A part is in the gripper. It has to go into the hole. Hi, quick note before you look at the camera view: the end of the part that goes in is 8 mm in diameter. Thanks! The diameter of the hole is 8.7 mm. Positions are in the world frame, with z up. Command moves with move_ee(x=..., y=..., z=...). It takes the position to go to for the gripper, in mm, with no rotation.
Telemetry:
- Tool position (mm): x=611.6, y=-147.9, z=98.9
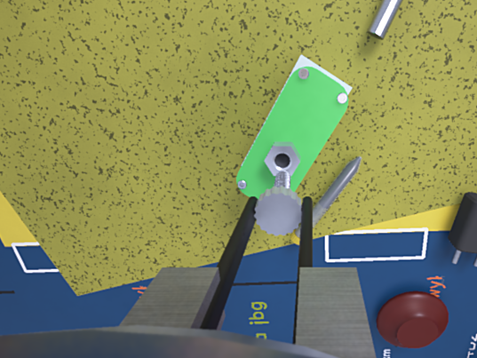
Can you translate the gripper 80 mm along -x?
move_ee(x=531.6, y=-147.9, z=98.9)
